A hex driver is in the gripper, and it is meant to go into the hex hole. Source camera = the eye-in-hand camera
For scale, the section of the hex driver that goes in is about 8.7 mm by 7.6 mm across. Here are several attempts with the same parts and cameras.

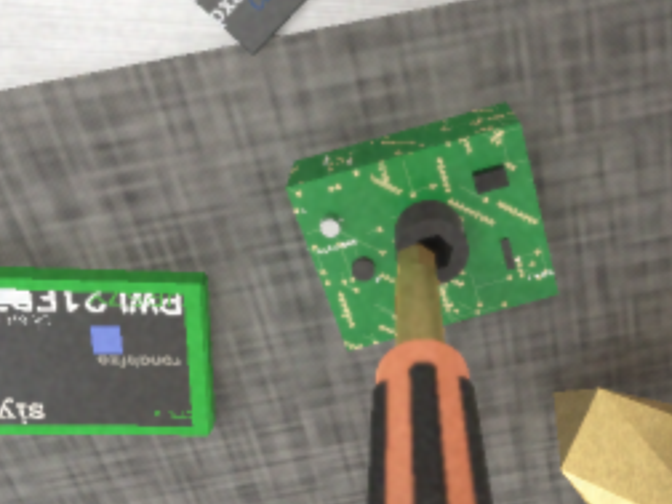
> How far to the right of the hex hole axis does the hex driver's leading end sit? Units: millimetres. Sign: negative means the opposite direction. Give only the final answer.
-4
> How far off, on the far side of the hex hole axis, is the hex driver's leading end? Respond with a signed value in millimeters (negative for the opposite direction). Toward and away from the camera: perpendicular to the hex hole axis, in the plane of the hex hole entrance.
1
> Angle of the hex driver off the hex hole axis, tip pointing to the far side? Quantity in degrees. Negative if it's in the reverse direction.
0
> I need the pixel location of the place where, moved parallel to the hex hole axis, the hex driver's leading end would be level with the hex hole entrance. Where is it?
[415, 259]
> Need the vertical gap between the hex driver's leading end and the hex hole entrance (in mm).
0

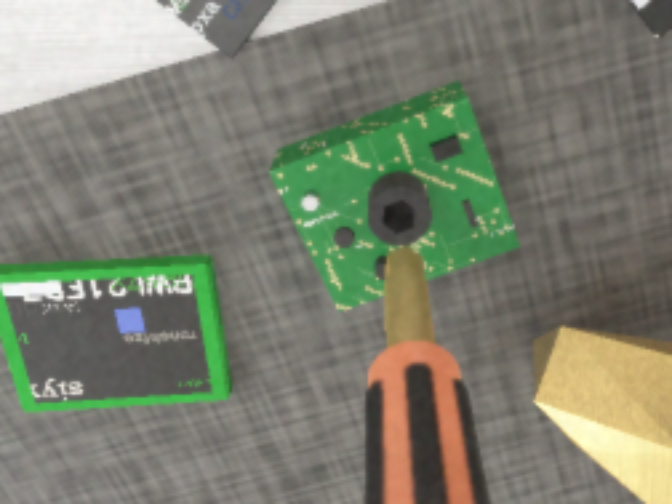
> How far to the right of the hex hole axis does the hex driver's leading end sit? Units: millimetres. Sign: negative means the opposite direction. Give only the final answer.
0
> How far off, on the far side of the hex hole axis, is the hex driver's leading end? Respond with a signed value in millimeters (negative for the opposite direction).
0
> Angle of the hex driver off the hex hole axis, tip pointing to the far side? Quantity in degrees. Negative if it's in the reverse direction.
0
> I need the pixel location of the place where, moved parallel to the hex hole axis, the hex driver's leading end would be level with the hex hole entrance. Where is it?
[399, 217]
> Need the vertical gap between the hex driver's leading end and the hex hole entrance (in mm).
25

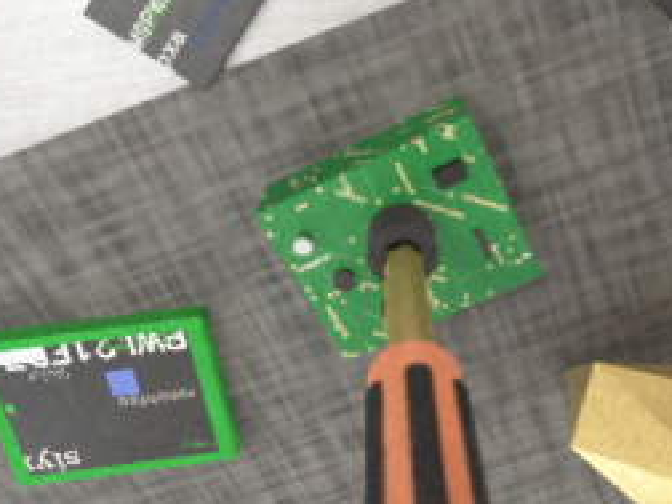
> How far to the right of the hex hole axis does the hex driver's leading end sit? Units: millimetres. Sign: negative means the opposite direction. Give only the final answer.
0
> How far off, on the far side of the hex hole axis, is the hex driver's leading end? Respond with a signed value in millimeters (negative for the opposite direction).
0
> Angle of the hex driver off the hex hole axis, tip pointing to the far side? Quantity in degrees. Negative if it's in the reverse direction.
0
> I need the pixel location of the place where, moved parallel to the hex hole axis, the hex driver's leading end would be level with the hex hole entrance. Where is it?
[403, 256]
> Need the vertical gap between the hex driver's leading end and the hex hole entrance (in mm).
3

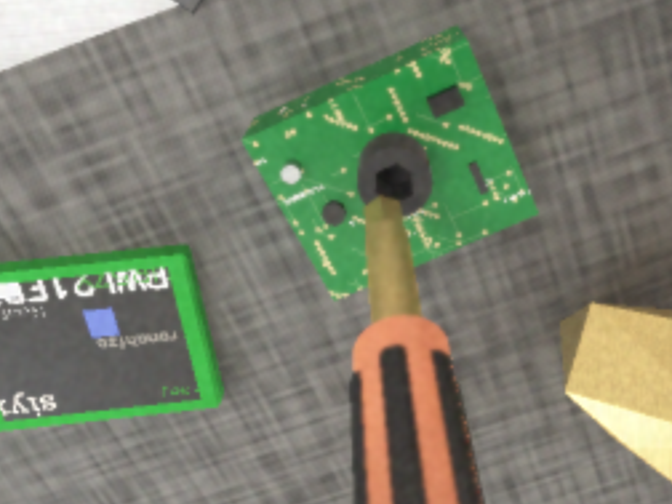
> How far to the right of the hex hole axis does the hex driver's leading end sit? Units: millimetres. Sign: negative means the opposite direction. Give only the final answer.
-3
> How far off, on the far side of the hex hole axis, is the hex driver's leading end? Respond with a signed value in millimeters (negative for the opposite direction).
4
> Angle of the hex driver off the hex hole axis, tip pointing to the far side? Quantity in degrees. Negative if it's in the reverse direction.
-9
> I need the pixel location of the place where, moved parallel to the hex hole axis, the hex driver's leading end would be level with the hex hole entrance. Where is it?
[382, 203]
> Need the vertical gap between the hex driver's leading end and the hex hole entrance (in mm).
5

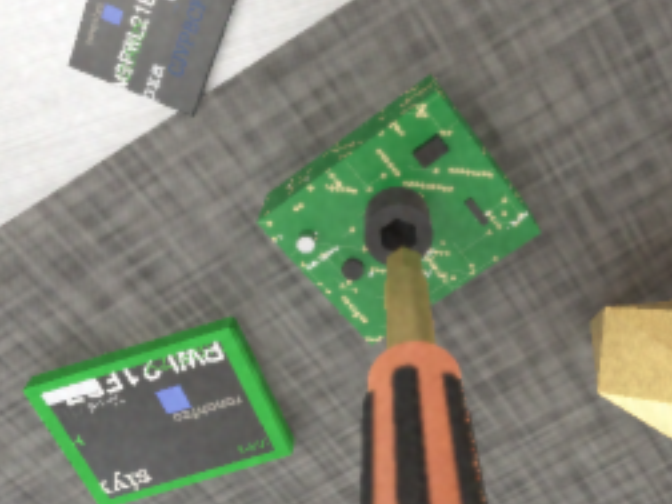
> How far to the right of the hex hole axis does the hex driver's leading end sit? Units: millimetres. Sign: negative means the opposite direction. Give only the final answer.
1
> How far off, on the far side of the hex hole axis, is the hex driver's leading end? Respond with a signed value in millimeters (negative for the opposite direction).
1
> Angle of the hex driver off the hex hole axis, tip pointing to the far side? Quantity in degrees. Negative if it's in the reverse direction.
0
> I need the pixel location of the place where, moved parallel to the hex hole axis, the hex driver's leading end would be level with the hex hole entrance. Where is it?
[402, 242]
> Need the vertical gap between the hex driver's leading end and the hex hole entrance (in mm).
11

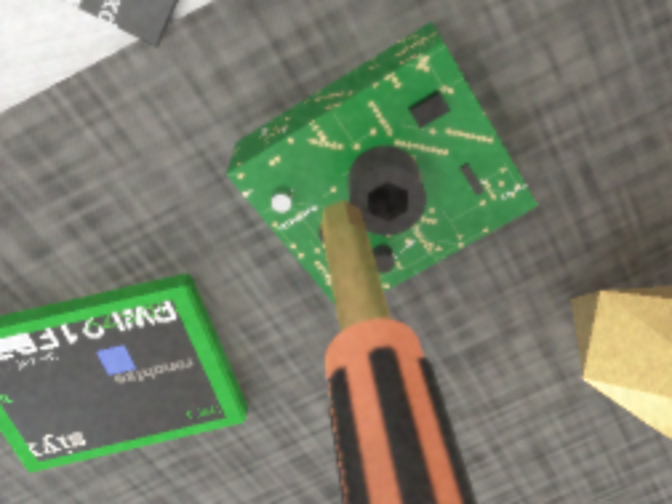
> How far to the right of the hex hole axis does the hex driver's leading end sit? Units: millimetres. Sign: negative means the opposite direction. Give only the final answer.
-10
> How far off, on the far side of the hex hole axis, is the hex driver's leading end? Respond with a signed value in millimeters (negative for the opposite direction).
2
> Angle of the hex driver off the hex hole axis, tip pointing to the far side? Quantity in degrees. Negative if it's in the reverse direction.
-5
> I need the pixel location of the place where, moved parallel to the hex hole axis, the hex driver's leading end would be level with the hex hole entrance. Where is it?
[340, 214]
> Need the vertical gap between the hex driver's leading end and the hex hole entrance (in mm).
1
